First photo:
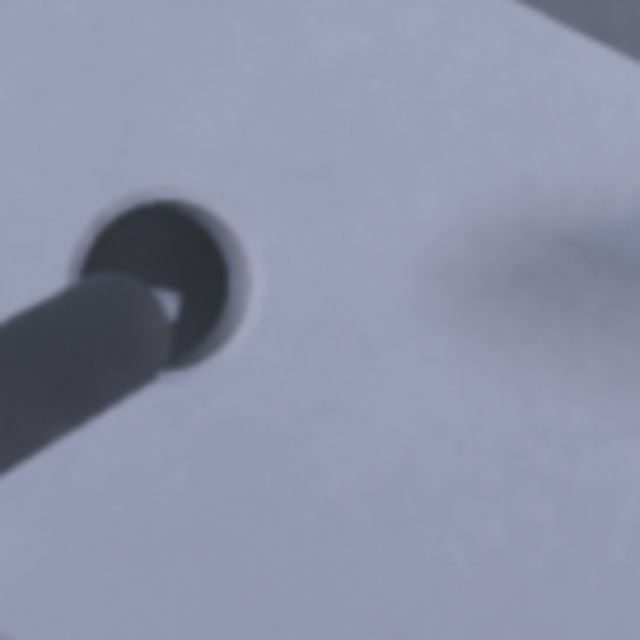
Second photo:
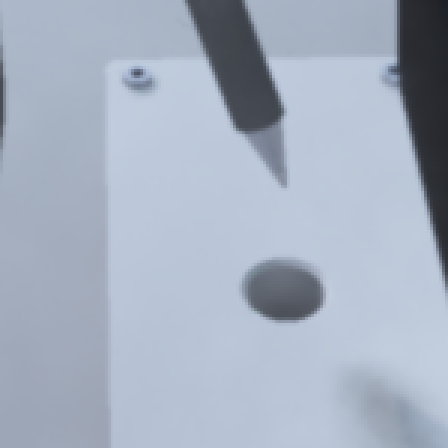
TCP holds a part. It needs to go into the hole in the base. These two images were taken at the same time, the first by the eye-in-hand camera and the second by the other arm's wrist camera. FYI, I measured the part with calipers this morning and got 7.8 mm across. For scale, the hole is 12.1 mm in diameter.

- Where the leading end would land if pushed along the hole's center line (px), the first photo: [155, 297]

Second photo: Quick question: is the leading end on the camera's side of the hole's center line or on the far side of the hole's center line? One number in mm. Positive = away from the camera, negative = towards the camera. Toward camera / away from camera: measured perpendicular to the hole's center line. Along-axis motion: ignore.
0.1
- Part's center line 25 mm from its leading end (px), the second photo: [229, 38]
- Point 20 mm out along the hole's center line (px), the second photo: [291, 192]
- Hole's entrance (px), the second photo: [285, 289]
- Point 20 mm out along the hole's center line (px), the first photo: [184, 286]
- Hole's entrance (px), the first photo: [165, 286]

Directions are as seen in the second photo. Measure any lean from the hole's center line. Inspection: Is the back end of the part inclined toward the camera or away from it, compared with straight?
The back end is inclined 14.0° away from the camera.

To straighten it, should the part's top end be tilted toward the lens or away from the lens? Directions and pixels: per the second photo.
Toward the lens, 14.0 degrees.
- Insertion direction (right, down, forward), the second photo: [-0.05, 0.74, 0.67]
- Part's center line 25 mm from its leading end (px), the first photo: [31, 380]
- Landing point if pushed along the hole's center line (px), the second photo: [279, 288]

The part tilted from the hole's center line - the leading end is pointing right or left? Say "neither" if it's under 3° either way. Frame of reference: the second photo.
Right
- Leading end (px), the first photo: [174, 298]
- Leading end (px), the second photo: [284, 187]
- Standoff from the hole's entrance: 21.0 mm
